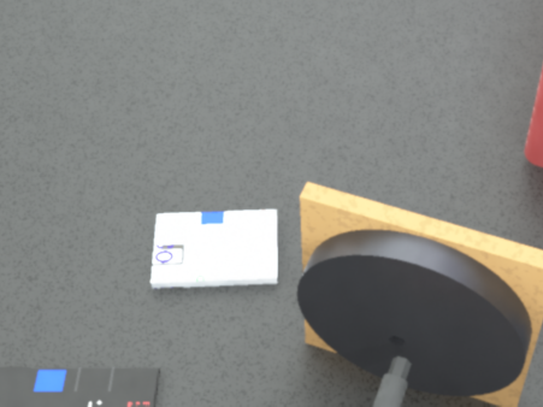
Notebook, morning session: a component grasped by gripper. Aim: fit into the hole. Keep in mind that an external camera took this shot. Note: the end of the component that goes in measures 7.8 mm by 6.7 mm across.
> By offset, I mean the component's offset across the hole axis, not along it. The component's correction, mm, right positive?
-4.5 mm
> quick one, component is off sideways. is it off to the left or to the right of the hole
to the right
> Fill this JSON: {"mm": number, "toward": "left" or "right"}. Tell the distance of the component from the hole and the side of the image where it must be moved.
{"mm": 4.5, "toward": "left"}
